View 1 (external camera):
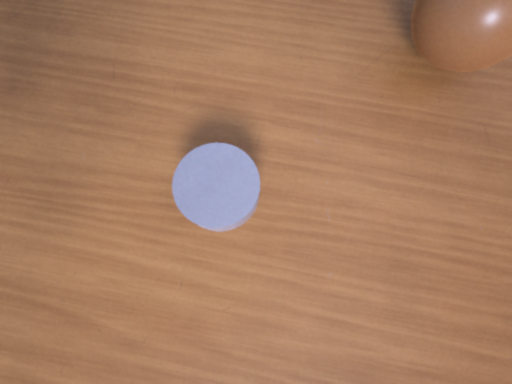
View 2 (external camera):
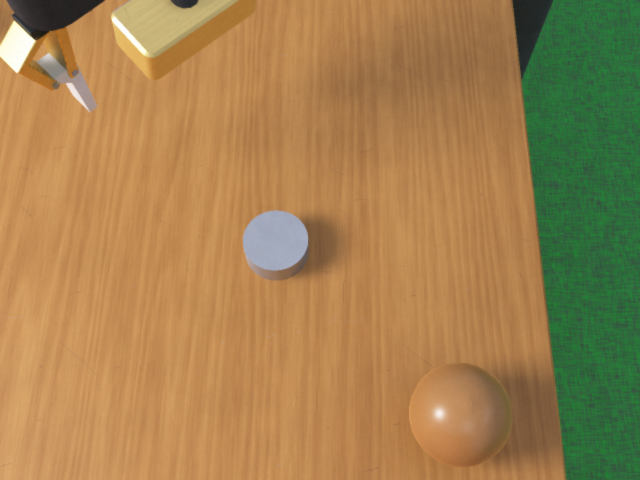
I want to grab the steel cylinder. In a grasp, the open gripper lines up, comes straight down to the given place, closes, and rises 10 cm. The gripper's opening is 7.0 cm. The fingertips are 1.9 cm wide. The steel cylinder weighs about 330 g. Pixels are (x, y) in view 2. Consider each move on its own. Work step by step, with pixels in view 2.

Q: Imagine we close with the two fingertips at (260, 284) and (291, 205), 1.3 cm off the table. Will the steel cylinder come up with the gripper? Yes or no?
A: Way in: clear.
The fingers overlap it by 0.8 cm from their tips.
Width at the pads: 4.9 cm
Once gripped, the pads press on it head-on.
Weight: about 330 g
Center of mass: (276, 245), 0.0 cm horizontally from the middle of where it's gripped
The pads can hold that.
Answer: Yes

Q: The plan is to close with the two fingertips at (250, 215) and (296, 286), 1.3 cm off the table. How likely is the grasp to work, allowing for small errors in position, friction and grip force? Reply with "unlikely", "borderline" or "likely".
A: Way in: clear.
The fingers overlap it by 0.9 cm from their tips.
Width at the pads: 4.9 cm
Once gripped, the pads press on it head-on.
Weight: about 330 g
Center of mass: (276, 245), 0.4 cm horizontally from the middle of where it's gripped
The pads can hold that.
Answer: likely
